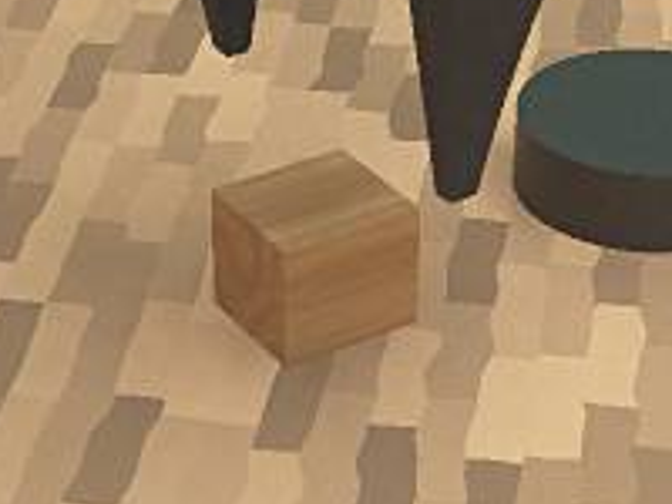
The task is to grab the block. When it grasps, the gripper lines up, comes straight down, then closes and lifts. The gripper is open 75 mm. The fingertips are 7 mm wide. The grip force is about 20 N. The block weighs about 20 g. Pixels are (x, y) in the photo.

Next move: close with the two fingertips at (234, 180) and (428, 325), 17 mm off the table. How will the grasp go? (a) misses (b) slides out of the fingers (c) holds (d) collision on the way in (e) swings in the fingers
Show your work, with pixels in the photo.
Way in: clear.
The fingers overlap it by 13 mm from their tips.
Width at the pads: 31 mm
Once gripped, the pads press on it head-on.
Weight: about 20 g
Center of mass: (314, 256), 3 mm horizontally from the middle of where it's gripped
The pads can hold that.
Answer: c
